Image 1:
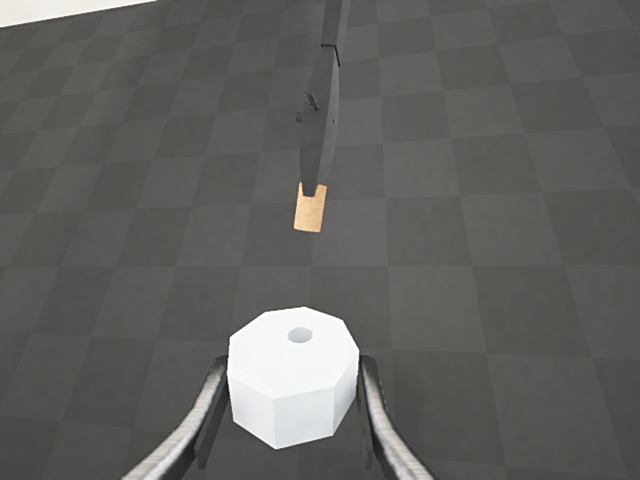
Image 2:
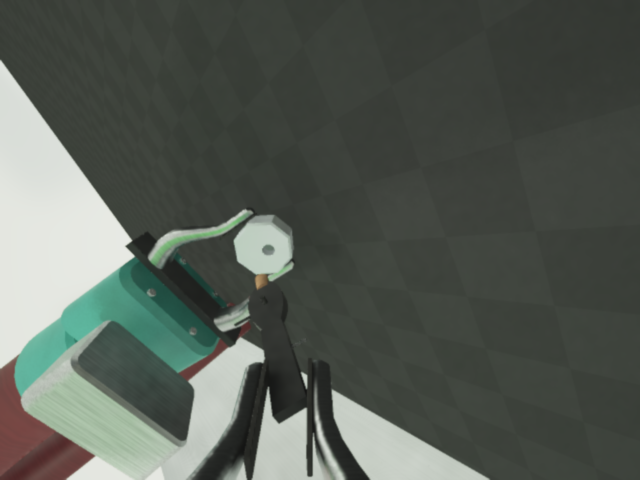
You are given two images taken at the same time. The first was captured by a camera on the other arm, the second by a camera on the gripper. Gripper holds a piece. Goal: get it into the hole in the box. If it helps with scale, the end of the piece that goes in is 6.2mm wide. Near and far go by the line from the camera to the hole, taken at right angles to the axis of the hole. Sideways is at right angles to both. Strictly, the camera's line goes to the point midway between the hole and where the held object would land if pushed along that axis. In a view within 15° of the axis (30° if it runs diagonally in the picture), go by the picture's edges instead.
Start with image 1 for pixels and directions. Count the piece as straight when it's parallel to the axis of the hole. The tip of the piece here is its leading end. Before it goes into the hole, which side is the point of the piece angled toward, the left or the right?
It's angled toward the left.
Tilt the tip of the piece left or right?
Right
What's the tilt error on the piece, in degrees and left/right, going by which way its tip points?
9° left
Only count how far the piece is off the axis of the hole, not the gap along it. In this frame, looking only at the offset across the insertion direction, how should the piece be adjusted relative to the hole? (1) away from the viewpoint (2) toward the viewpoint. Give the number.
1
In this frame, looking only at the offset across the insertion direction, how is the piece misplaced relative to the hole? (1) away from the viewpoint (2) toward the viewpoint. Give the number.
2
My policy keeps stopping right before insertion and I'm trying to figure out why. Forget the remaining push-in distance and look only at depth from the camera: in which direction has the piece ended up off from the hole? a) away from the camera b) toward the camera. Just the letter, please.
b
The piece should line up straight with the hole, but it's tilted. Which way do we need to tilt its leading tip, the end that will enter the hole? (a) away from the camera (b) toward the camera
a
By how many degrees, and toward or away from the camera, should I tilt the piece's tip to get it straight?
12 degrees, away from the camera.
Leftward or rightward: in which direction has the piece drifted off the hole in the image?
Rightward
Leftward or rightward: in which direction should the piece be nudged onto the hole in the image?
Leftward
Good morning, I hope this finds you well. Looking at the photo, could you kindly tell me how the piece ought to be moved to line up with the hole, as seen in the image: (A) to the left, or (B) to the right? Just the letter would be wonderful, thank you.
A
